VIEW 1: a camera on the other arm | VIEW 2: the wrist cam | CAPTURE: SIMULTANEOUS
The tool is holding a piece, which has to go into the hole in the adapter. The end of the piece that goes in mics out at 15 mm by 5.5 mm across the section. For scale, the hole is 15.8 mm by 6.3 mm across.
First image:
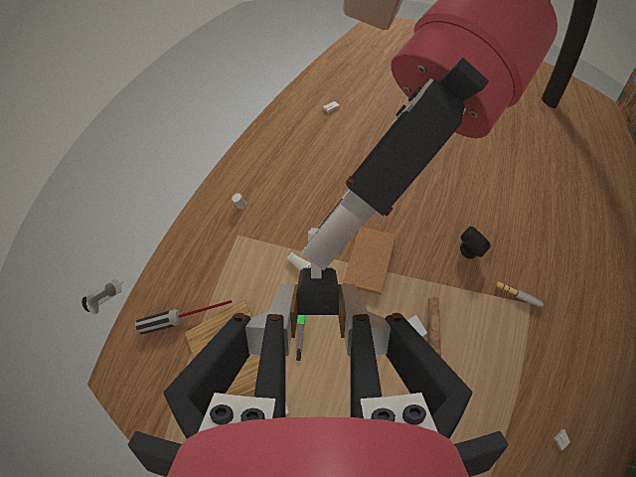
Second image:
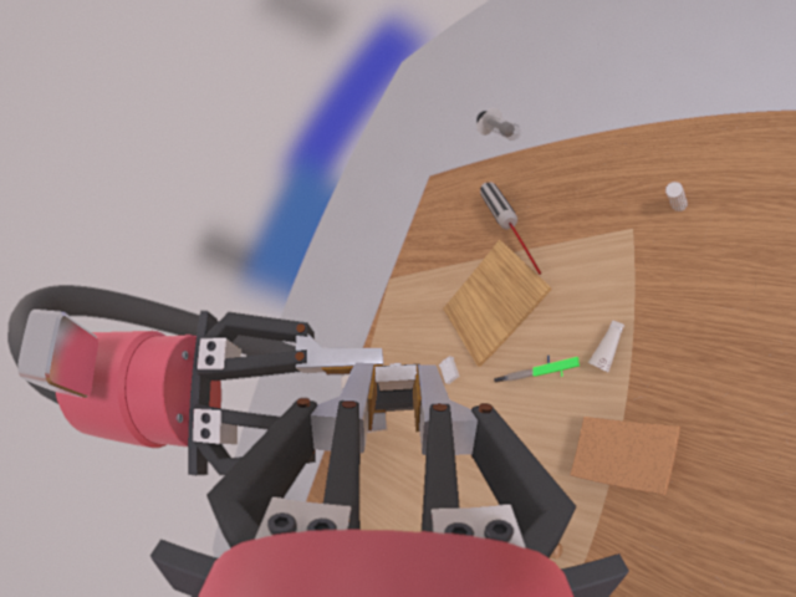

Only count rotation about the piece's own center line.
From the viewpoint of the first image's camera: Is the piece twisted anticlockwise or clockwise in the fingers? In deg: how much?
5.5 deg anticlockwise
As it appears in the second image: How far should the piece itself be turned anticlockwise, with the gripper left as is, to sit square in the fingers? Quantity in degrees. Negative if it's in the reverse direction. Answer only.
-5.5
